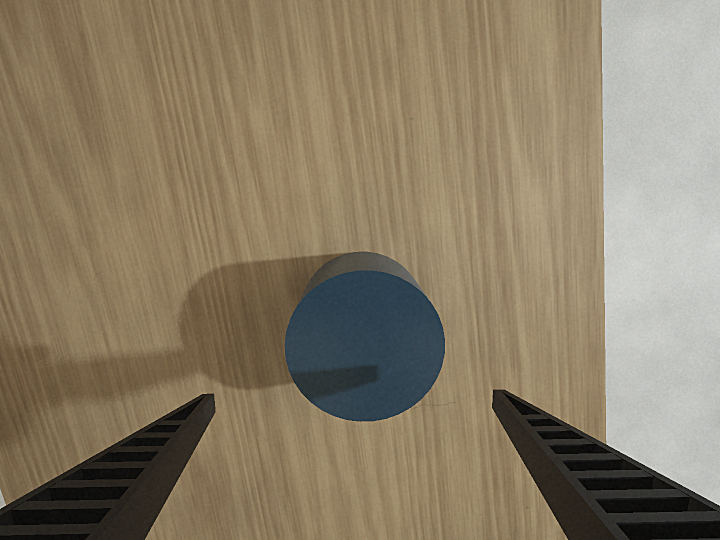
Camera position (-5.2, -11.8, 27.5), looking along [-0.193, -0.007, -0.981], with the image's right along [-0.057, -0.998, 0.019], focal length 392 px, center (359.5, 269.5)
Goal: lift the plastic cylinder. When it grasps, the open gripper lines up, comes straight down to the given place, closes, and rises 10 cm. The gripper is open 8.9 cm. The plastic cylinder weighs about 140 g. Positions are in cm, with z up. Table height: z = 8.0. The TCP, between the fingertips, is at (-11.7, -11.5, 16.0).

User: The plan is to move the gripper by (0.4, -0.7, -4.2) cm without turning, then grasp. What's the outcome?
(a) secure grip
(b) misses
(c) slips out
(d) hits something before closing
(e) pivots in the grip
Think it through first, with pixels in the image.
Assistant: Open fingertips: (264, 340) and (474, 338)
Their height above the table: 3.8 cm
Way in: clear.
The fingers overlap it by 1.1 cm from their tips.
Width at the pads: 6.3 cm
Once gripped, the pads press on it head-on.
Weight: about 140 g
Center of mass: (363, 328), 0.0 cm horizontally from the middle of where it's gripped
The pads can hold that.
Answer: a
